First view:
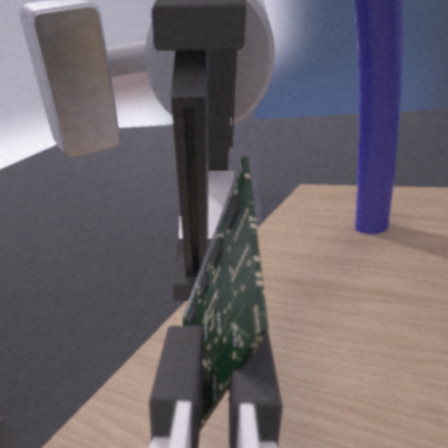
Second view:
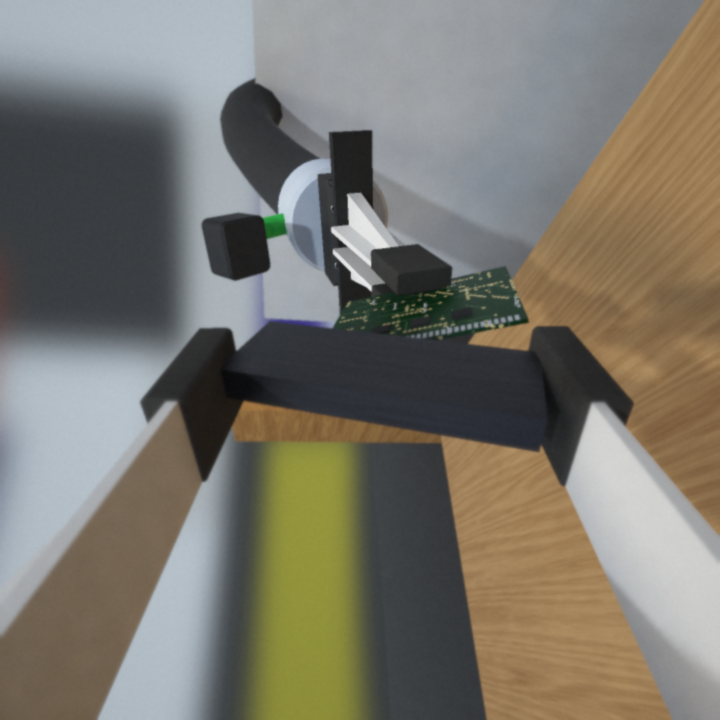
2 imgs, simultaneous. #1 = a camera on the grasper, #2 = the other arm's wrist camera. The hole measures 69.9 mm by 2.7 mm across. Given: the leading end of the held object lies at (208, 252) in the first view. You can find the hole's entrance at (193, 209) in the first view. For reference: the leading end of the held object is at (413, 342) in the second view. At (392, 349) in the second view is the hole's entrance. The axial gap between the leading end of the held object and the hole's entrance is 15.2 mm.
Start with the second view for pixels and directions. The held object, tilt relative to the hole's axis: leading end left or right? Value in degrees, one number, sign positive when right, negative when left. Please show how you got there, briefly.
Leading end at (413, 342)
30 mm back along its center line: (419, 308)
If it were straight, that would be at (428, 305)
The difference has a component of 7.8 px left
At about 2.67 px/mm, that's 7.8 / 2.67 = 2.9 mm
Its tail end leans asin(2.9 / 30) = 6° that way, so its leading end points right
Answer: 6
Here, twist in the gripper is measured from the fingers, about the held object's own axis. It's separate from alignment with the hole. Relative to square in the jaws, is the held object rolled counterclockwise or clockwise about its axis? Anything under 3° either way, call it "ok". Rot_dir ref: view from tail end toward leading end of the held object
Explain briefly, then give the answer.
Across its leading end, its midline runs from (318, 360) to (523, 321)
Square in the fingers, that would run from (312, 336) to (523, 349)
So it's rolled about 16° clockwise
Answer: clockwise
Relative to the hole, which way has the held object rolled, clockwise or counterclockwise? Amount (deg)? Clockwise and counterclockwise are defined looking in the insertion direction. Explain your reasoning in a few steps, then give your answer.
Across its leading end, its midline runs from (318, 360) to (523, 321)
Matched to the hole, that would run from (312, 336) to (523, 349)
So it's rolled about 16° clockwise
Answer: clockwise, 16°
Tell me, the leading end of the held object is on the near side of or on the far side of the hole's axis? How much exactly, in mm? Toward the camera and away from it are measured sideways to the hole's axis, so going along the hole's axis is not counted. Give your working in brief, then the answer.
The second view: leading end at (413, 342), hole at (392, 349)
The first view: leading end at (208, 252), hole at (193, 209)
Let g be the gap along the axis, d the offset away from the second view's camera, and s the offset to the right in the second view
s ≈ 4.9 mm
In the second view it looks 4.7 mm out along the axis: 0.53 g - 0.85 d + 0.03 s = 4.7
In the first view it looks 5.7 mm across the axis (right is positive): 0.92 d + 0.4 s = 5.7
Solving: g = 15.1 mm, d = 4.1 mm
Answer: far side, 4.1 mm
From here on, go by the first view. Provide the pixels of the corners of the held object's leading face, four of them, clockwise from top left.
(240, 159), (246, 161), (187, 315), (183, 314)
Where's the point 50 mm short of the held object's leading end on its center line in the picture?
(212, 389)
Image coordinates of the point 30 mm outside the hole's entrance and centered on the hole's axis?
(189, 284)
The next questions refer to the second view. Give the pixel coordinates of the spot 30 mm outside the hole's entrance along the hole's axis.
(412, 307)
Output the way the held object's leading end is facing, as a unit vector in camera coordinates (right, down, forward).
[-0.18, 0.47, -0.86]
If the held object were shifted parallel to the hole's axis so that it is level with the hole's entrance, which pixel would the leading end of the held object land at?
(403, 367)
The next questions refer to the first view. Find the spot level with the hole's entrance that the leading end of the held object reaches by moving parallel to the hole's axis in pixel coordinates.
(209, 217)
